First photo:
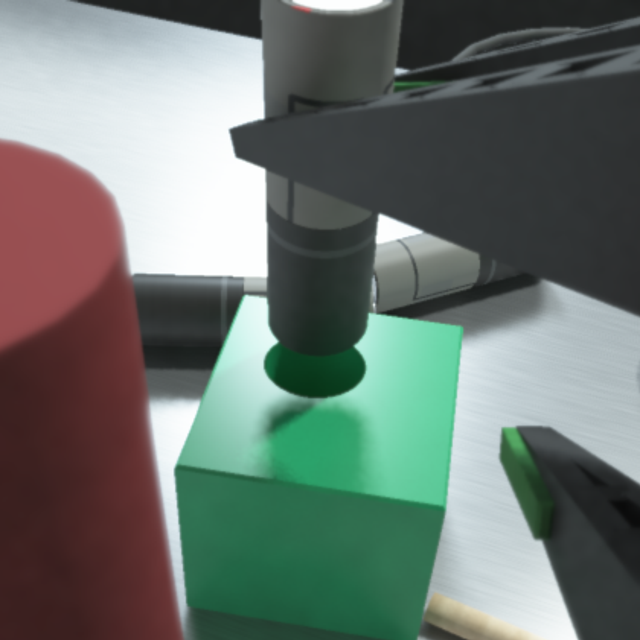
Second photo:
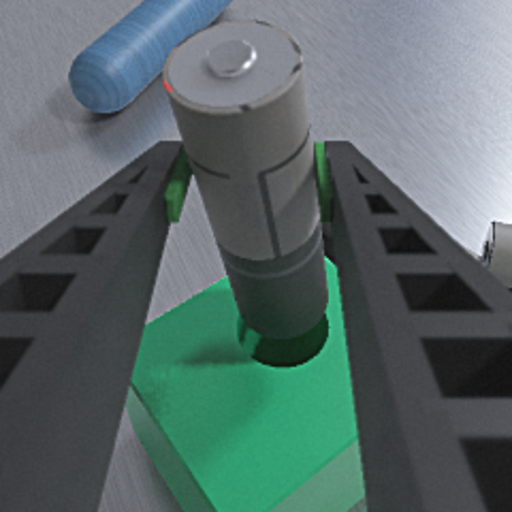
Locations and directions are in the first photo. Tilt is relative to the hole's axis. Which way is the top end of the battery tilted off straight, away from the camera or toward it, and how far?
Toward the camera, 9 degrees
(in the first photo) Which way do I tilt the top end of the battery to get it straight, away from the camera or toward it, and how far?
Away from the camera, 9 degrees
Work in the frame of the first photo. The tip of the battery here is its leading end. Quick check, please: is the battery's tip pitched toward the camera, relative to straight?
No
